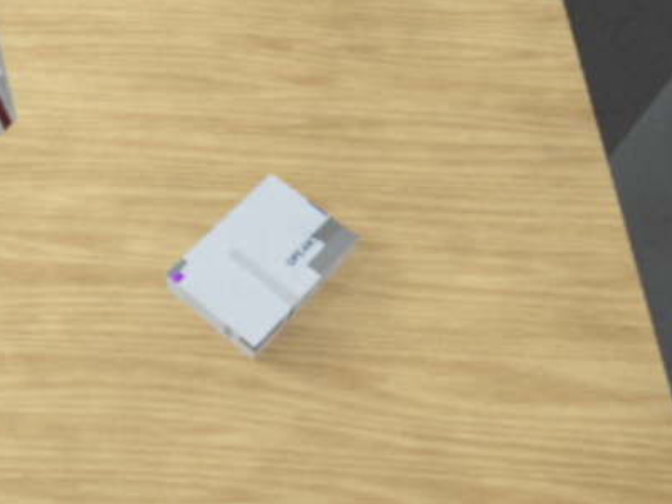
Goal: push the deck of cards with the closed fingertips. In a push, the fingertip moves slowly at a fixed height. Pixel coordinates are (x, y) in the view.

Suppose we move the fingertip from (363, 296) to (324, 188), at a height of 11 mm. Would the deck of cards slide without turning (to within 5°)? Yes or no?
No
